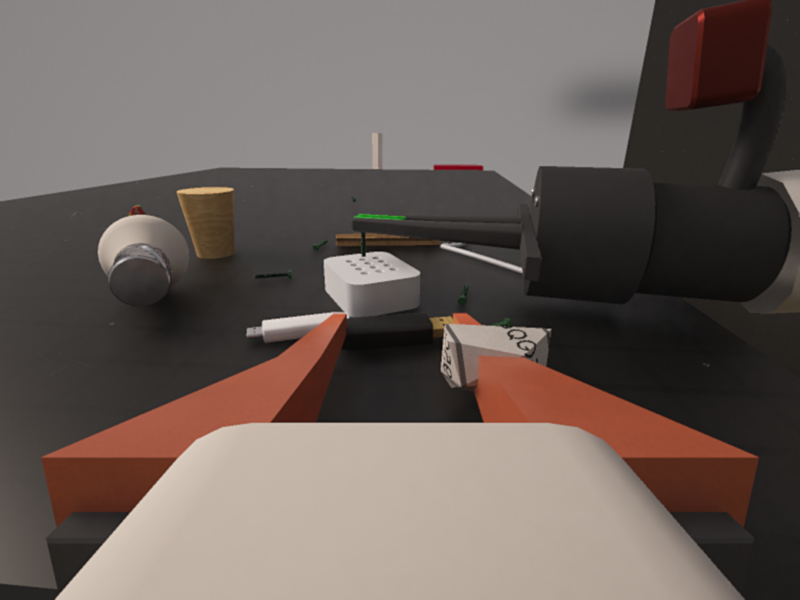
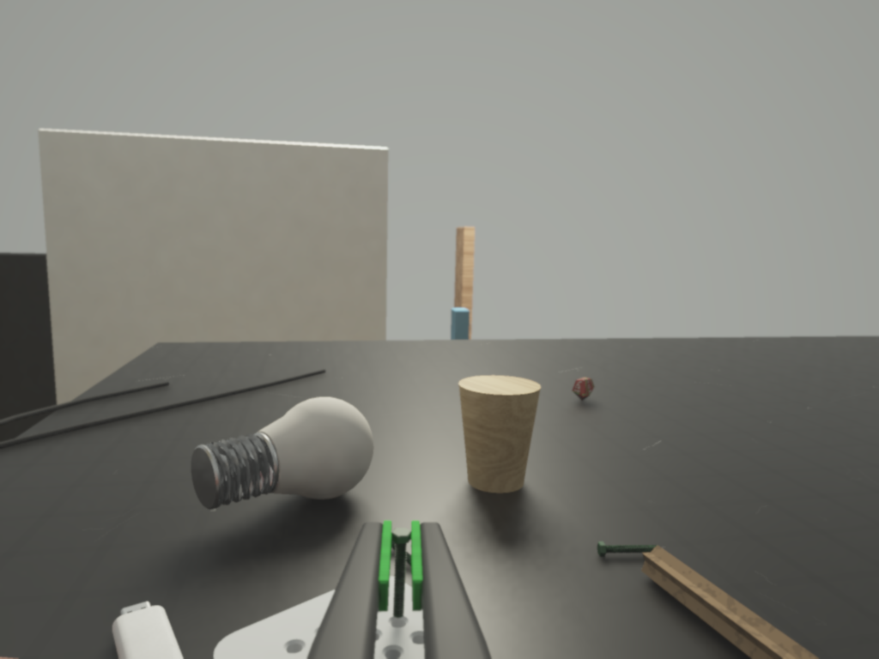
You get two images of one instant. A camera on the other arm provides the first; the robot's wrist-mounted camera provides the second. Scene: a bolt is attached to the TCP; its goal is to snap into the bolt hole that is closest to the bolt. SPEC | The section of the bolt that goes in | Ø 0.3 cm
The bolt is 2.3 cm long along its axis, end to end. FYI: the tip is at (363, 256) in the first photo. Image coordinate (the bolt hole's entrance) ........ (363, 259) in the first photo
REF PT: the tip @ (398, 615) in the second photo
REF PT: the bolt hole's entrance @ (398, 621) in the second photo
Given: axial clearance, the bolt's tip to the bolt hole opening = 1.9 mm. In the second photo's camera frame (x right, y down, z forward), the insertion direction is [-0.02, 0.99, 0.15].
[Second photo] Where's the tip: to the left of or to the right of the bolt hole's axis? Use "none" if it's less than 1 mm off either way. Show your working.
Tip at (398, 615), bolt hole at (398, 621)
Gap along the axis ≈ 1.9 mm
Pushed straight in, it lands at (398, 621)
Its miss has a component of 0.1 px left
Scale that way ≈ 3.91 px/mm
Offset = 0.1 / 3.91 = 0.0 mm
Answer: none
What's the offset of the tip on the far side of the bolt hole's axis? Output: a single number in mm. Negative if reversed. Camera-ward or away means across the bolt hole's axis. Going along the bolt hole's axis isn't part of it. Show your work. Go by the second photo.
The second photo: tip at (398, 615), bolt hole at (398, 621)
The first photo: tip at (363, 256), bolt hole at (363, 259)
Let g be the gap along the axis, d the offset away from the second photo's camera, and s the offset to the right in the second photo
s ≈ 0.0 mm
In the second photo it looks 1.4 mm out along the axis: 0.83 g + 0.56 d = 1.4
In the first photo it looks 0.2 mm across the axis (right is positive): -0.95 d + 0.32 s = 0.2
Solving: g = 1.8 mm, d = -0.2 mm
Answer: -0.2
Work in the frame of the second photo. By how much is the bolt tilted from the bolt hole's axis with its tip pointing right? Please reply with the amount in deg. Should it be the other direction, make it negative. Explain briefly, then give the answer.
Tip at (398, 615)
20 mm back along its center line: (401, 541)
If it were straight, that would be at (399, 541)
The difference has a component of 1.8 px right
At about 4.0 px/mm, that's 1.8 / 4.0 = 0.4 mm
Its tail end leans asin(0.4 / 20) = 1° that way, so its tip points left
Answer: -1
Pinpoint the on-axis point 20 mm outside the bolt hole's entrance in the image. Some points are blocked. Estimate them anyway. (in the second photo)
(399, 548)
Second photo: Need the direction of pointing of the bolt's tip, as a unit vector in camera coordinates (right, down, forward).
[-0.05, 0.99, 0.15]
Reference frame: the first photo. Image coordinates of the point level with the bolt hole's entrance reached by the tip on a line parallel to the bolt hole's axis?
(363, 259)
